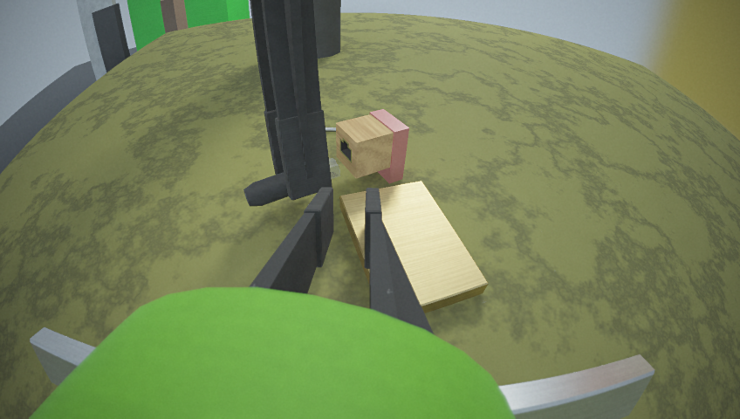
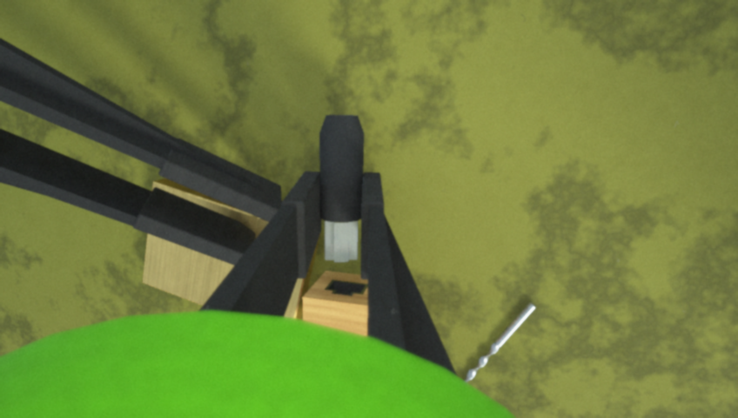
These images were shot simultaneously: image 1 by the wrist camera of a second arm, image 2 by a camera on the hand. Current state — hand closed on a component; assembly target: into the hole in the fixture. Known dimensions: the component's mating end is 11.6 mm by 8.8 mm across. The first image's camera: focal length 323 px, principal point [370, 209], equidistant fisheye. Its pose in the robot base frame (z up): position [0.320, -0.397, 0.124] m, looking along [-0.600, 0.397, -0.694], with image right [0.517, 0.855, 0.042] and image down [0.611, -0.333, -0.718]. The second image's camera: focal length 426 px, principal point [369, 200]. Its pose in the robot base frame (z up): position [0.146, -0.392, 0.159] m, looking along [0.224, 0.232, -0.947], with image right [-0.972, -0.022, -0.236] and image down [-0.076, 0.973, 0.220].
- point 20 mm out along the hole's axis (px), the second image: [347, 233]
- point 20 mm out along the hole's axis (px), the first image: [312, 160]
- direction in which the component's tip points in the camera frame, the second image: [-0.02, 0.97, 0.23]
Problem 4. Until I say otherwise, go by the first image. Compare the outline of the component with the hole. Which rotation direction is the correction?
Clockwise
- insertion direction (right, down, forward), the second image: [-0.02, 0.97, 0.23]
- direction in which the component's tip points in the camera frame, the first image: [0.86, -0.33, 0.40]
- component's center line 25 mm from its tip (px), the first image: [293, 181]
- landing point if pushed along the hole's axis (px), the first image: [349, 163]
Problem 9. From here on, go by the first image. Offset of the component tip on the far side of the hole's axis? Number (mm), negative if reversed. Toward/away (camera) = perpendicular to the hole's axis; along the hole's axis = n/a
0.5
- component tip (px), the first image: [335, 167]
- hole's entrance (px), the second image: [347, 286]
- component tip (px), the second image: [341, 257]
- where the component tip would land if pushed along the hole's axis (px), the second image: [340, 278]
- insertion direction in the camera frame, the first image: [0.86, -0.33, 0.40]
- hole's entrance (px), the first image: [345, 150]
